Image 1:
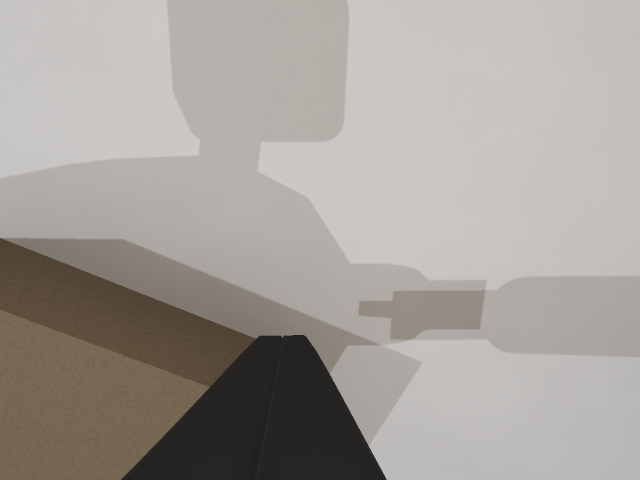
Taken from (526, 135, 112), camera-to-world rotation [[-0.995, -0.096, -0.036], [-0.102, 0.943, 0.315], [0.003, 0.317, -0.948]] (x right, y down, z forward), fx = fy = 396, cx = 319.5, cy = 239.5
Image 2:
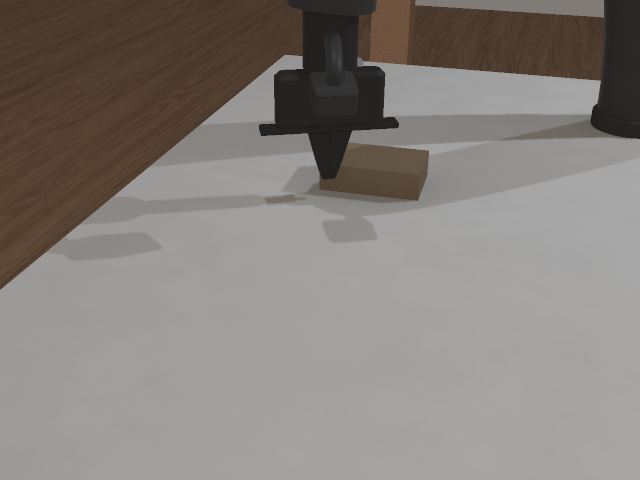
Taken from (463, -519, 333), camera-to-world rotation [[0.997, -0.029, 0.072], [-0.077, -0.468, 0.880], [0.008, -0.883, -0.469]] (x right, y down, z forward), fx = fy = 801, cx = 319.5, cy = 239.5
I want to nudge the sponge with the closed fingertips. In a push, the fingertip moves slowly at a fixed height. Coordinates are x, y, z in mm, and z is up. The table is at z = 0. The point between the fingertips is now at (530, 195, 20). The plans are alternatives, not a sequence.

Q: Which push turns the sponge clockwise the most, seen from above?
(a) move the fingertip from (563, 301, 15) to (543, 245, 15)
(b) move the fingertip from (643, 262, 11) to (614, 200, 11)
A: (b)

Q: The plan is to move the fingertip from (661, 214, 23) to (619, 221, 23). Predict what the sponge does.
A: It slides along with almost no turn.

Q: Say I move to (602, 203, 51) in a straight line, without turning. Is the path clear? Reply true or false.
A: true

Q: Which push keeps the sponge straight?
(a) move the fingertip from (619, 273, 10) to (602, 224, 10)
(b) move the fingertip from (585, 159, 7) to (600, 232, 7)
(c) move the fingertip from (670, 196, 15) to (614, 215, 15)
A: (c)

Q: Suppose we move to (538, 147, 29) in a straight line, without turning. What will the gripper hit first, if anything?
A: Nothing

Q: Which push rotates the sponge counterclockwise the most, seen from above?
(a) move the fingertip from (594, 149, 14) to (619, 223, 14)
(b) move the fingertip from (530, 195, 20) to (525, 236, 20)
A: (a)

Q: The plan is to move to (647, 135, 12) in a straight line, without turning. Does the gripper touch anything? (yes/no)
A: no
